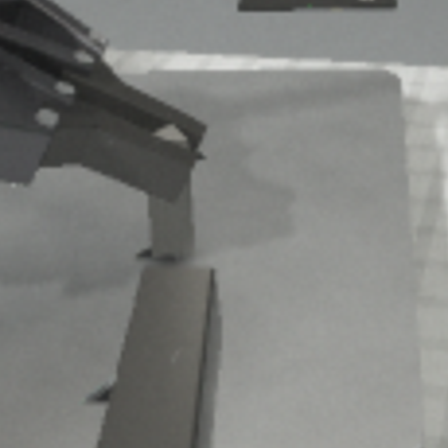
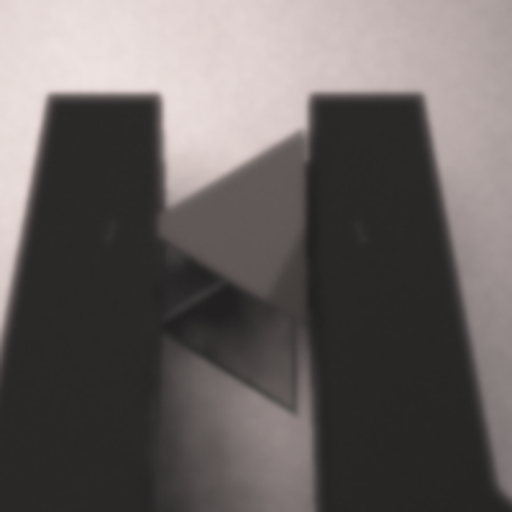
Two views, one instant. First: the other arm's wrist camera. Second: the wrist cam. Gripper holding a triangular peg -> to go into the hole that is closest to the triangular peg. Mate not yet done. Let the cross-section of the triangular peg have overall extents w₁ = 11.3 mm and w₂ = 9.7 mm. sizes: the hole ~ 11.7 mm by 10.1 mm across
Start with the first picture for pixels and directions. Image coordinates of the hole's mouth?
[157, 251]
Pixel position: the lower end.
[176, 249]
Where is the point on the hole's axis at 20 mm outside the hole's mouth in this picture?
[151, 182]
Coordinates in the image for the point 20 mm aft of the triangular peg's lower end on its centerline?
[170, 178]
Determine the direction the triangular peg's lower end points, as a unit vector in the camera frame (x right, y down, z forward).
[0.03, 0.96, 0.29]
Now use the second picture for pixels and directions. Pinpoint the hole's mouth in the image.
[247, 324]
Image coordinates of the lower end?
[263, 251]
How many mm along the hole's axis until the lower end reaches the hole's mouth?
1.3 mm
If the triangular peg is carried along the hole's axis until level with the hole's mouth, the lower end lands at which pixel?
[263, 252]
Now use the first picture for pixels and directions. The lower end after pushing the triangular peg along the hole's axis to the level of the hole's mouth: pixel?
[176, 253]
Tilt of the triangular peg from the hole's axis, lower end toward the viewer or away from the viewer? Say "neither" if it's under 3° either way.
neither
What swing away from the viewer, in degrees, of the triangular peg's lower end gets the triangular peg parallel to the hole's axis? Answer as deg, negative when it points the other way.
+2
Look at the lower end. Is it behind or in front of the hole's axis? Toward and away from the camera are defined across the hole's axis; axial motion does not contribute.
in front
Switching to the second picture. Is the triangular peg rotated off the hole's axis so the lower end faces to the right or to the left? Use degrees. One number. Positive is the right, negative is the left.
+2
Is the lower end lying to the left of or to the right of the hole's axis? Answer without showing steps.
right
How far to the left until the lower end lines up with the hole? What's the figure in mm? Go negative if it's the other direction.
+1.3
